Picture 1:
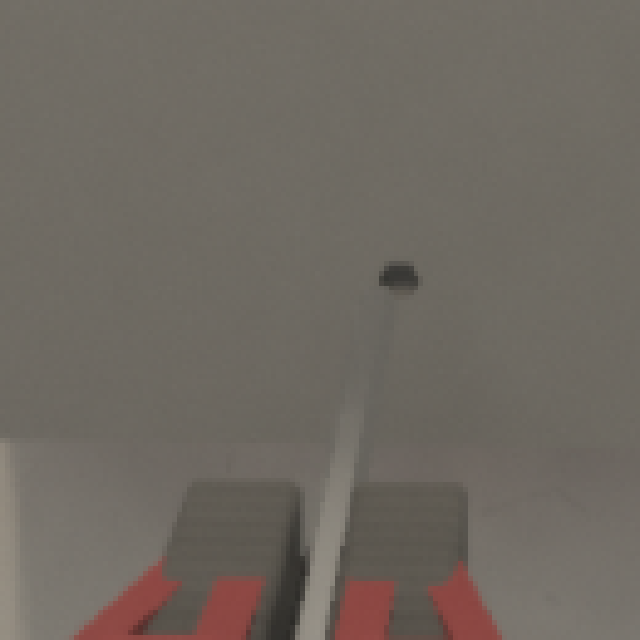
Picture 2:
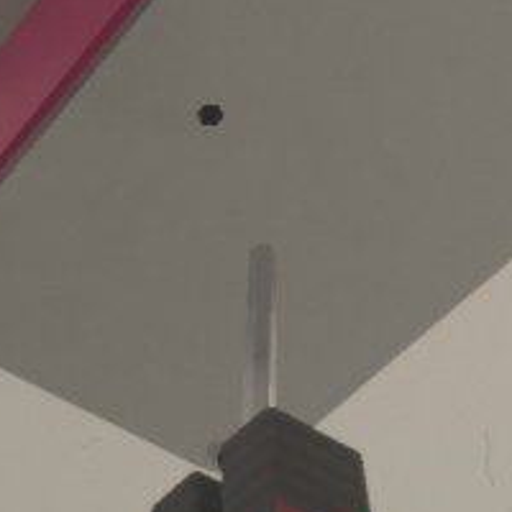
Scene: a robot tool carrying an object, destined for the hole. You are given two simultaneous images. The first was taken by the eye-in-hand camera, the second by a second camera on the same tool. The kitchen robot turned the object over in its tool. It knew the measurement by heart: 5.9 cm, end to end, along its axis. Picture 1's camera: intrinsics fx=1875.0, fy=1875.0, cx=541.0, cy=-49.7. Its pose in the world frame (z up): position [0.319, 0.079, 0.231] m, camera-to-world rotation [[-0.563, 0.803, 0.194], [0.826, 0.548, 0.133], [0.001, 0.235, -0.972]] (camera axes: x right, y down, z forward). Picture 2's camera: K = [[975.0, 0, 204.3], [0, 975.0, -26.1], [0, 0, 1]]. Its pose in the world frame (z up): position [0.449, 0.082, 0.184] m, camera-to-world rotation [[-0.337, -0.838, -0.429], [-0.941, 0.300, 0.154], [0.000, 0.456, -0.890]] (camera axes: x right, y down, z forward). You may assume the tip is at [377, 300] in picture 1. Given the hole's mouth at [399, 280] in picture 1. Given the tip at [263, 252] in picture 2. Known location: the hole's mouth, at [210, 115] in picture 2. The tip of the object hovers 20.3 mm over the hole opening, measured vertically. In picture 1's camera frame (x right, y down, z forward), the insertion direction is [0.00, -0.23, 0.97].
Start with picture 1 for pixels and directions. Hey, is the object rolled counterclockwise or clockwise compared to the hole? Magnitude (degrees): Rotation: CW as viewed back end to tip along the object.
Can't tell exactly from this view: somewhere between 7° clockwise and 21° counterclockwise. A closer look or another angle would help.
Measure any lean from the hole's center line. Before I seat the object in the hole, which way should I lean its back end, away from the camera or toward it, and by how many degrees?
Toward the camera, by 6 degrees.
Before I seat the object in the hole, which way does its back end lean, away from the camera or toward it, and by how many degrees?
Away from the camera, by 6 degrees.
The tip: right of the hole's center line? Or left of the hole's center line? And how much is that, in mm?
1 mm left
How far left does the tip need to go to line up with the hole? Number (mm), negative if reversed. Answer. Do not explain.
-1
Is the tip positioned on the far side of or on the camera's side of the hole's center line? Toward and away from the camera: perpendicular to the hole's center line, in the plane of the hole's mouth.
Camera's side
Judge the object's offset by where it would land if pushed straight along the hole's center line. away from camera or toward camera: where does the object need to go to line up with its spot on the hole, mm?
away from camera, 7 mm
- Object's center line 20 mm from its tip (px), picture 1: [348, 458]
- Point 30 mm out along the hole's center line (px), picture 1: [368, 453]
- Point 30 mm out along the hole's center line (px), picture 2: [211, 288]
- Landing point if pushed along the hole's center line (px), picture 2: [255, 142]
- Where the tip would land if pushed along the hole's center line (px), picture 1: [397, 201]
